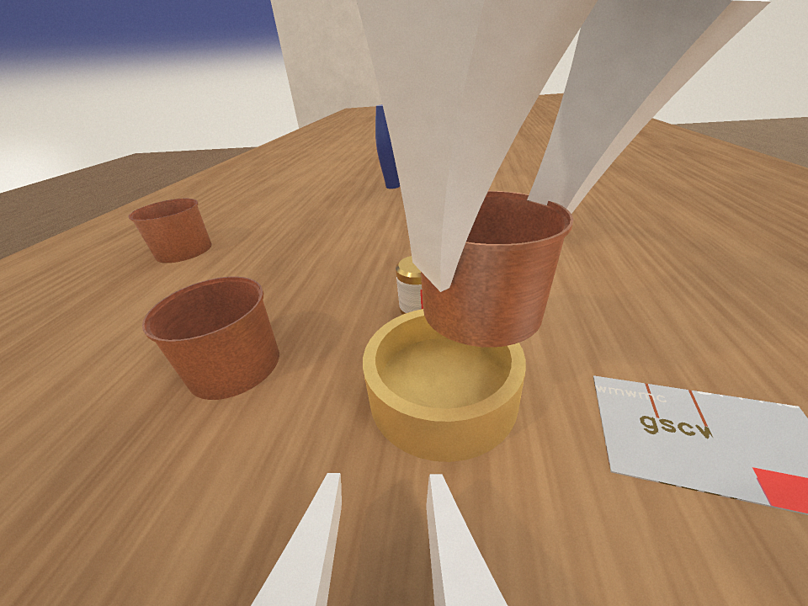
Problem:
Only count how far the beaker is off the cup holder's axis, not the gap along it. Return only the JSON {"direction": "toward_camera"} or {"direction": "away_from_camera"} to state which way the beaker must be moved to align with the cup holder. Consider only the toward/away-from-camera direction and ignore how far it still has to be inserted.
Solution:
{"direction": "toward_camera"}
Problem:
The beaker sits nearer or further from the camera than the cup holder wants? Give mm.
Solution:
Further, 9 mm.
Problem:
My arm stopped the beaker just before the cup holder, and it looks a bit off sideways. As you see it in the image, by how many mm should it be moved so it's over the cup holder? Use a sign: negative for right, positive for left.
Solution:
+18 mm
